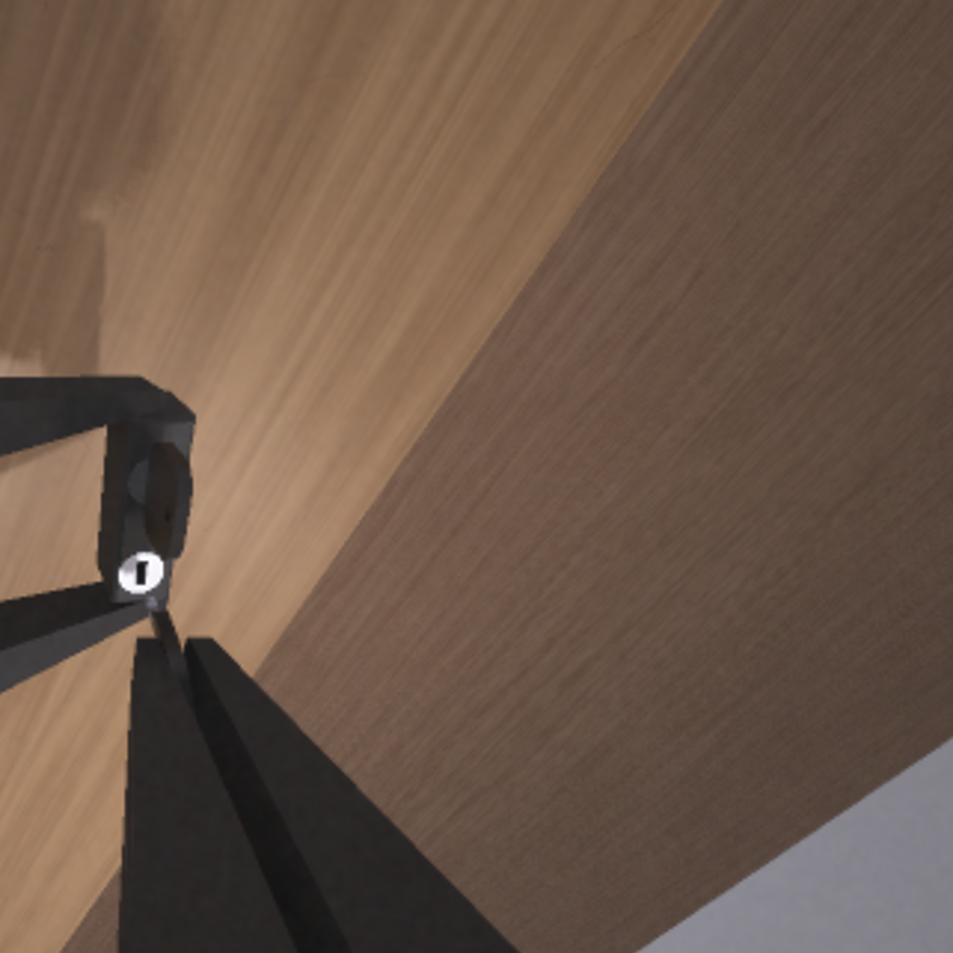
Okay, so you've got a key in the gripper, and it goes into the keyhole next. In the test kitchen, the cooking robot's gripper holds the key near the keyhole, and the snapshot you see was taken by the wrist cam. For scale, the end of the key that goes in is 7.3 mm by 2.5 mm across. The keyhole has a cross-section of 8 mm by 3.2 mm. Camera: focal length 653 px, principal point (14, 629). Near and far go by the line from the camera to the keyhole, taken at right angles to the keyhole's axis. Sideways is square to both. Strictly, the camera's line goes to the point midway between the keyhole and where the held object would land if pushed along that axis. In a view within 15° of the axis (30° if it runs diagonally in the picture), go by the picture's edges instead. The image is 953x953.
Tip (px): (149, 600)
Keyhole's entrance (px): (141, 573)
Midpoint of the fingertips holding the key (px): (168, 656)
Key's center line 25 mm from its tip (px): (167, 653)
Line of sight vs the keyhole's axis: 33 degrees
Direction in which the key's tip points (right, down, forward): [0.00, -0.55, 0.84]
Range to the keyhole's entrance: 19.5 cm
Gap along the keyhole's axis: 13 mm
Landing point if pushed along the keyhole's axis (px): (138, 577)
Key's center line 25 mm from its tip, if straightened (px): (175, 655)
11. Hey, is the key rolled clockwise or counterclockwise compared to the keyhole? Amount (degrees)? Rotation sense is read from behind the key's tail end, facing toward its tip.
Unclear from this view: probably between 4 degrees clockwise and 29 degrees counterclockwise. I'd look again from closer, or from another side.
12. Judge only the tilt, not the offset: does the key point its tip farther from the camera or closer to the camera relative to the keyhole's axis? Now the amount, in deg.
Farther, 3 degrees
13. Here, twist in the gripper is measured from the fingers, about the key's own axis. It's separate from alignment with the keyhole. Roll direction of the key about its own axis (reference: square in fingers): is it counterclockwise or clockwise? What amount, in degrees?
Can't tell exactly from this view: somewhere between 11 degrees clockwise and 22 degrees counterclockwise. A closer look or another angle would help.
